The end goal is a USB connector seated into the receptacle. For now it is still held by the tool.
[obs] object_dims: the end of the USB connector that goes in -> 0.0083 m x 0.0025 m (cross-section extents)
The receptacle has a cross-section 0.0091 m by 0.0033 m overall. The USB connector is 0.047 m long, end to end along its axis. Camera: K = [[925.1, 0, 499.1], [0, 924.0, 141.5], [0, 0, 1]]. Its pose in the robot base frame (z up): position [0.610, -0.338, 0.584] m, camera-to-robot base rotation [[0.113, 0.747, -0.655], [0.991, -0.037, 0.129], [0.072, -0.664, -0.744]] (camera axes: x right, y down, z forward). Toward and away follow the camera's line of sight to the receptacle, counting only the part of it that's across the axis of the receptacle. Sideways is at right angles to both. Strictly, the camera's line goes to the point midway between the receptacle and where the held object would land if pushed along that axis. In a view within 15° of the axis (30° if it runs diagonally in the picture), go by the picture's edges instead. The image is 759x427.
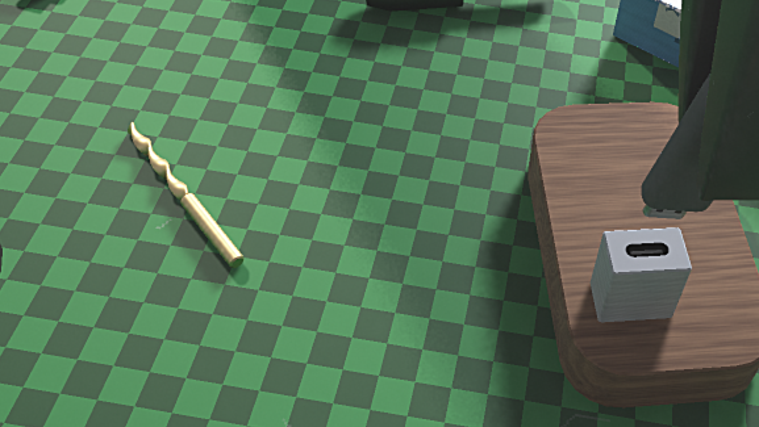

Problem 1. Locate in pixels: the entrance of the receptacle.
(647,249)
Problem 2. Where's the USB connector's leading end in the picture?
(662,212)
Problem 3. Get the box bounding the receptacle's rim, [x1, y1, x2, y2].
[625, 242, 669, 257]
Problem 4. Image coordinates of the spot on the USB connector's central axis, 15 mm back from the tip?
(688,176)
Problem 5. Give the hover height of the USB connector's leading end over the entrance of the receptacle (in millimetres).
12.3 mm
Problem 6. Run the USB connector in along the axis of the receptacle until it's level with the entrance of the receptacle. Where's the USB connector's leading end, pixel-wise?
(650,249)
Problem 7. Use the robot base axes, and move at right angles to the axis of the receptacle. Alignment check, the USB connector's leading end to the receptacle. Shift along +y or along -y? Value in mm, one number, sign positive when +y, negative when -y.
-0.7
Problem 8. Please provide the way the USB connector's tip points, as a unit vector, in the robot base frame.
[-0.20, -0.06, -0.98]
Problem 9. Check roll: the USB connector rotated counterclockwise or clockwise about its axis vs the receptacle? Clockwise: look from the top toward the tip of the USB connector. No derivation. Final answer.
clockwise
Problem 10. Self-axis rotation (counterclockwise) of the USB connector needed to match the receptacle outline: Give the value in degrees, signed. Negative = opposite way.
5
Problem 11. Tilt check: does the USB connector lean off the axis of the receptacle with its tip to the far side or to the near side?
far side
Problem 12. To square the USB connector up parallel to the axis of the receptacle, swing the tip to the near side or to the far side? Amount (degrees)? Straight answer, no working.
near side, 9°
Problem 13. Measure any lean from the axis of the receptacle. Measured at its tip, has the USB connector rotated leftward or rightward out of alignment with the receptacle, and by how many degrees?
Leftward, 8°
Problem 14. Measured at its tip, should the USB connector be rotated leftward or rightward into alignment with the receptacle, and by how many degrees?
Rightward, 8°
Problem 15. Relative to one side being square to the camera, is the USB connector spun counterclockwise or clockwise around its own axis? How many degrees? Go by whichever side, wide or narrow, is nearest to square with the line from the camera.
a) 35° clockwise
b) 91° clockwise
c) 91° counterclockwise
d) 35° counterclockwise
d
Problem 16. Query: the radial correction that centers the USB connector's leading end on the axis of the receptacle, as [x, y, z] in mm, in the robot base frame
[0.0, -0.7, 0.0]
